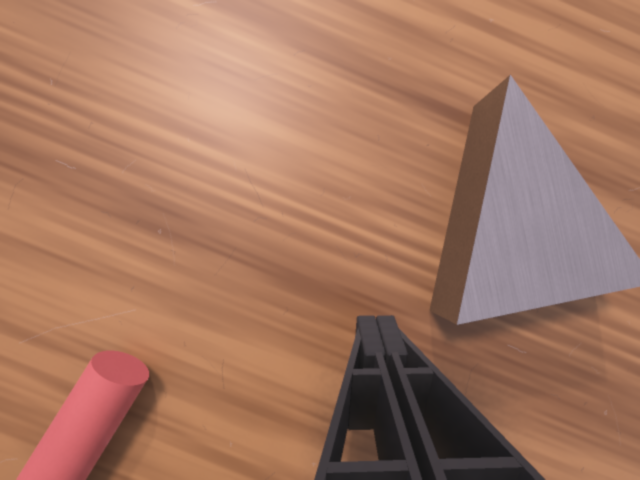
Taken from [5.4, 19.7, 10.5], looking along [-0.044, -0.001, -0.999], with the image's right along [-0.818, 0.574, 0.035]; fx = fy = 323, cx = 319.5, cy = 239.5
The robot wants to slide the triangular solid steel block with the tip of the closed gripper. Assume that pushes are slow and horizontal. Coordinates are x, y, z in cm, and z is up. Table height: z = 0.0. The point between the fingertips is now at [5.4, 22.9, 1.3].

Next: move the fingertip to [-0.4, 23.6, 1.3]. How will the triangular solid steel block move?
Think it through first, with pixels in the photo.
The push goes from [372, 339] to [546, 246].
In the photo, it goes mostly right.
The center of mass is at [518, 228]. Projected to the push's height, it's at [524, 228].
The push's line passes below the center of mass.
Pushing right, below the center of mass, turns it counterclockwise.
Answer: It slides, and turns counterclockwise by about 40° (seen from above).

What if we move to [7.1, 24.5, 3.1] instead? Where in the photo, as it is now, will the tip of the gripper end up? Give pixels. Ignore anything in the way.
[367, 468]

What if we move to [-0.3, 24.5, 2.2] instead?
[590, 274]
